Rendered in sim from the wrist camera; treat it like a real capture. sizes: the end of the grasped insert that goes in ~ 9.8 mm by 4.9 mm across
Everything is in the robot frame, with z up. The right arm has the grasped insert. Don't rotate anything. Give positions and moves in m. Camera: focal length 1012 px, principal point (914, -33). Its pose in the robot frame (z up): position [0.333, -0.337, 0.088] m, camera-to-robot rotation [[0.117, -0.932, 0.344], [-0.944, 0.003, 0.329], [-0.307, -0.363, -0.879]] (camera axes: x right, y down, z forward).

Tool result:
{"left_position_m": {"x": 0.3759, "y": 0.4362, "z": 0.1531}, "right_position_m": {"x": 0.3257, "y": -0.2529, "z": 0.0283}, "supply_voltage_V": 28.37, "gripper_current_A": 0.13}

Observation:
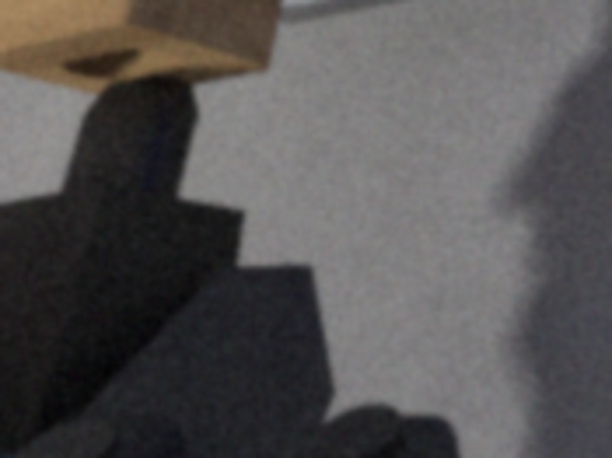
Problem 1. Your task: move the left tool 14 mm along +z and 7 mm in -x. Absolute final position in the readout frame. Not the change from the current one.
{"x": 0.3689, "y": 0.4362, "z": 0.1671}
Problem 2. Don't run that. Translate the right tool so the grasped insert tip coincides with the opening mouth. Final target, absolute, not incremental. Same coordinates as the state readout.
{"x": 0.3267, "y": -0.2531, "z": 0.0310}
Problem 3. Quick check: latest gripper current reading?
0.13 A
